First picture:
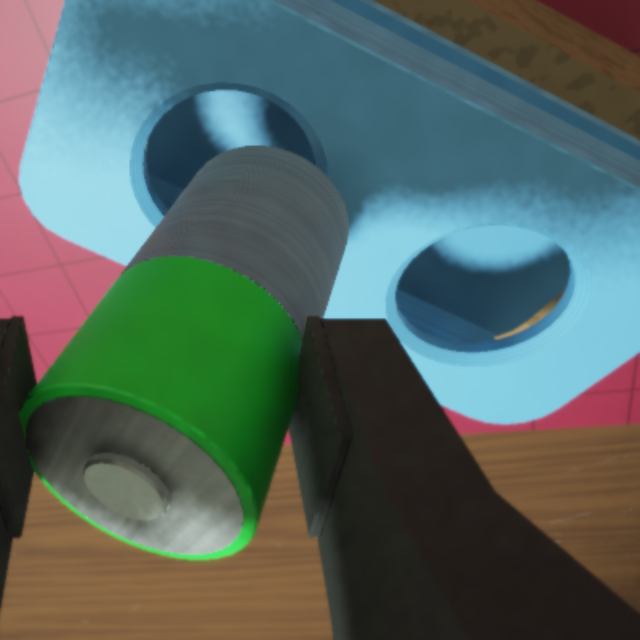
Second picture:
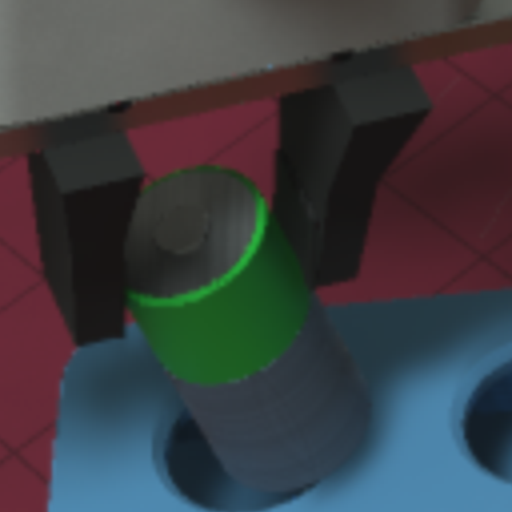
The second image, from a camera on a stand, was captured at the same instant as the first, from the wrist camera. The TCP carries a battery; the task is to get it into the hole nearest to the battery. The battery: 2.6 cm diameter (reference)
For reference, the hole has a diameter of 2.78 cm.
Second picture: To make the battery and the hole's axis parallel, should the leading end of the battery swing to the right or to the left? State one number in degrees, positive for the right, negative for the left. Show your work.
Leading end at (294, 423)
50 mm back along its center line: (184, 233)
If it were straight, that would be at (244, 204)
The difference has a component of 65.5 px to the left
At about 6.66 px/mm, that's 65.5 / 6.66 = 9.8 mm
Its rear end leans asin(9.8 / 50) = 11° that way, so its leading end points to the right
Answer: -11

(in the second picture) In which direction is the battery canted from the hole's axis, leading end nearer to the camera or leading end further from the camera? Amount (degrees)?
2 degrees further

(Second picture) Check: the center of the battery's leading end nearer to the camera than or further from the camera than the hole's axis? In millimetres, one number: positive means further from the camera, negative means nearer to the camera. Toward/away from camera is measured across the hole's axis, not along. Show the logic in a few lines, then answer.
The second picture: leading end at (294, 423), hole at (248, 436)
The first picture: leading end at (264, 221), hole at (225, 180)
Let g be the gap along the axis, d the offset away from the second picture's camera, and s the offset to the right in the second picture
s ≈ 7.5 mm
In the second picture it looks 0.2 mm out along the axis: 0.66 g + 0.75 d - 0.01 s = 0.2
In the first picture it looks 4.9 mm out along the axis: 0.5 g - 0.87 d + 0.02 s = 4.9
Solving: g = 4.0 mm, d = -3.2 mm
Answer: -3.2
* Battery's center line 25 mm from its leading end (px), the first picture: (212, 321)
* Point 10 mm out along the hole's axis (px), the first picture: (217, 213)
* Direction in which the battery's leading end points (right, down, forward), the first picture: [0.37, -0.59, 0.72]
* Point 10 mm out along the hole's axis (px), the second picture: (238, 394)
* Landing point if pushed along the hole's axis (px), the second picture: (298, 439)
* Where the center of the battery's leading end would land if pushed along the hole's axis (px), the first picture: (266, 208)

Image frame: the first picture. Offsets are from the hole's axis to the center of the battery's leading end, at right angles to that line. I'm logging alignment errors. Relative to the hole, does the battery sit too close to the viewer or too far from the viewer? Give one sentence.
It sits too far from the viewer.

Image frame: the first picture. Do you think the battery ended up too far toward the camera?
No

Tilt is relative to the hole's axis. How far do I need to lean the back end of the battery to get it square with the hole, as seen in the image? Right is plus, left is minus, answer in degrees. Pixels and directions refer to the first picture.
11°

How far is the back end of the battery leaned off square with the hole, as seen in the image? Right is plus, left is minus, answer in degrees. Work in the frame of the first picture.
-11°
